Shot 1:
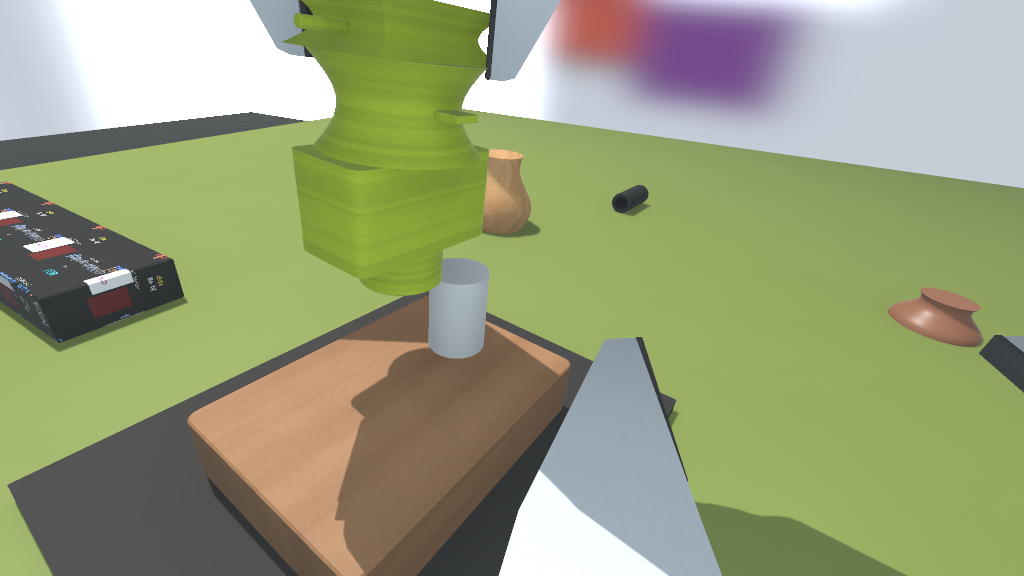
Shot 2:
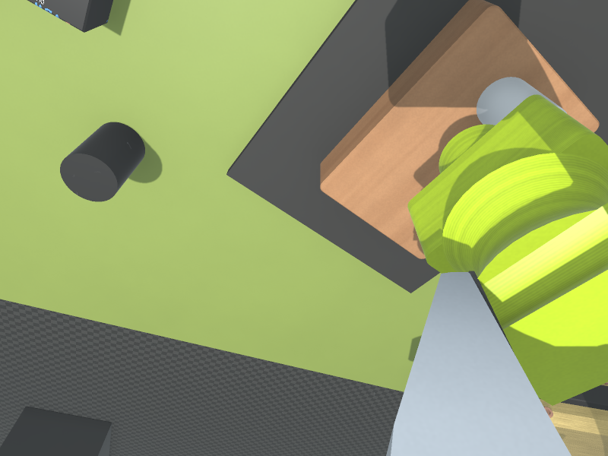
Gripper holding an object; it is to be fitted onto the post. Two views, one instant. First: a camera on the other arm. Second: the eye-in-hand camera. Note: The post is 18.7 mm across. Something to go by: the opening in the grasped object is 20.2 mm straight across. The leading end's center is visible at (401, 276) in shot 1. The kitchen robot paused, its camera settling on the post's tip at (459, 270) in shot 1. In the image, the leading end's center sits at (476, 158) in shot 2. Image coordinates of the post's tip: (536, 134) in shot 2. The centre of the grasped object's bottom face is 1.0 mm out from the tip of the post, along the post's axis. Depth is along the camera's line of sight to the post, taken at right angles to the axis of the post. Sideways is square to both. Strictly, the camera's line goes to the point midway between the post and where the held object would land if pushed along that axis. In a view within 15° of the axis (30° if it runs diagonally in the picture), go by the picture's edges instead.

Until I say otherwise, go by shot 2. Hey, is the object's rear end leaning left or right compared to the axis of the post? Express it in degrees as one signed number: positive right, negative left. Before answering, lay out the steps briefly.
Leading end at (476, 158)
50 mm back along its center line: (554, 266)
If it were straight, that would be at (550, 266)
The difference has a component of 3.4 px right
At about 5.11 px/mm, that's 3.4 / 5.11 = 0.7 mm
Its rear end leans asin(0.7 / 50) = 1° that way, so its leading end points left
Final answer: 1
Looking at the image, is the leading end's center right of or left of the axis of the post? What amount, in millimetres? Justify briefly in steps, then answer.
Leading end at (476, 158), post at (536, 134)
Gap along the axis ≈ 1.0 mm
Pushed straight on, it lands at (475, 157)
Its miss has a component of 61.7 px left
Scale that way ≈ 3.62 px/mm
Offset = 61.7 / 3.62 = 17.0 mm
Final answer: Left, 17.0 mm
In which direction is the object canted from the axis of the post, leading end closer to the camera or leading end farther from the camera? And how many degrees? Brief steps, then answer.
If it were straight, the object would be seen about 34° from end-on
It's seen about 35° from end-on
Its rear end leans 35 - 34 = 1° farther from the camera, so its leading end points closer to the camera
Final answer: Closer, 1 deg
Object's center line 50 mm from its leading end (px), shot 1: (400, 89)
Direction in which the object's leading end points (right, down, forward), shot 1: [-0.12, 0.87, 0.47]
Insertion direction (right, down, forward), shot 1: [-0.10, 0.87, 0.47]
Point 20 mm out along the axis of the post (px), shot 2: (570, 165)
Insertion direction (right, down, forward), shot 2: [0.03, -0.61, 0.79]
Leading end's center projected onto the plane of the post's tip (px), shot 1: (401, 279)
